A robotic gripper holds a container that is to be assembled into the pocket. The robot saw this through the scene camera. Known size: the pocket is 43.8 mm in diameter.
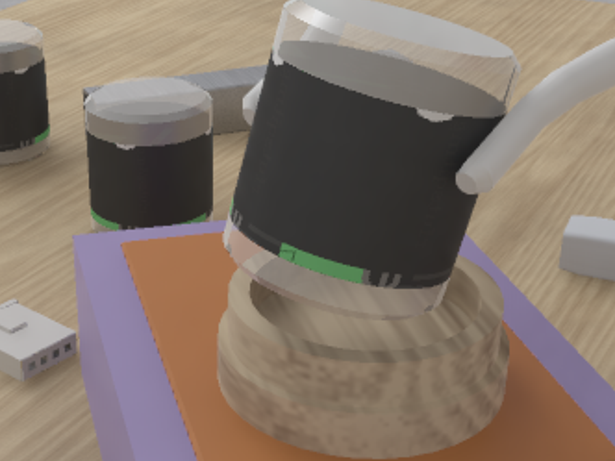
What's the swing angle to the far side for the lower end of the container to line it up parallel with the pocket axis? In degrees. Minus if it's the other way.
+7
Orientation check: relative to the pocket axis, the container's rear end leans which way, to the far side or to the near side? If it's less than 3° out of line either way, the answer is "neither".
far side
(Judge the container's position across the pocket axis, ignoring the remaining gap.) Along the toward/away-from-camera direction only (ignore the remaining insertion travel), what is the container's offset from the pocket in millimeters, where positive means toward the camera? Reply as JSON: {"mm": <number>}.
{"mm": 12}
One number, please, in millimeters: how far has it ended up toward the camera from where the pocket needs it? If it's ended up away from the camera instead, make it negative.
+12 mm
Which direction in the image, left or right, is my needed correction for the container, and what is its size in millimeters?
Right, 7 mm
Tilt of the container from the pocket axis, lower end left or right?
left
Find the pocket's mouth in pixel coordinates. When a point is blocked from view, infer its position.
(364, 291)
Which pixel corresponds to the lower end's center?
(329, 274)
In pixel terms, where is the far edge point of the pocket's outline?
(365, 241)
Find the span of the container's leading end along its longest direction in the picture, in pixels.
203
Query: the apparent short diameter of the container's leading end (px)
68
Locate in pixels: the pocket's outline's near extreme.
(362, 350)
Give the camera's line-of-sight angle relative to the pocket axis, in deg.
62
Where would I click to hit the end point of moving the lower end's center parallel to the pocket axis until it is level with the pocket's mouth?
(327, 320)
